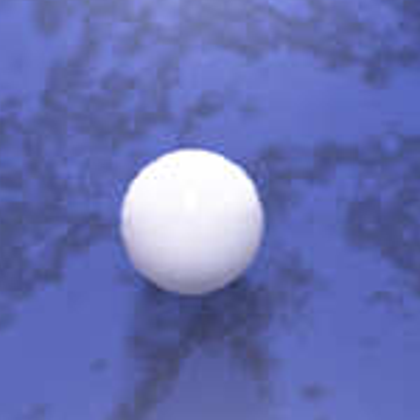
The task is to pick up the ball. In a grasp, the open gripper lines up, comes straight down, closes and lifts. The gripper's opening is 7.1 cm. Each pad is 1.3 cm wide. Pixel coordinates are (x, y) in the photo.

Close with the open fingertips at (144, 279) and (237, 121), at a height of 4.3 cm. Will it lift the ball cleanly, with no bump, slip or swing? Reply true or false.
false
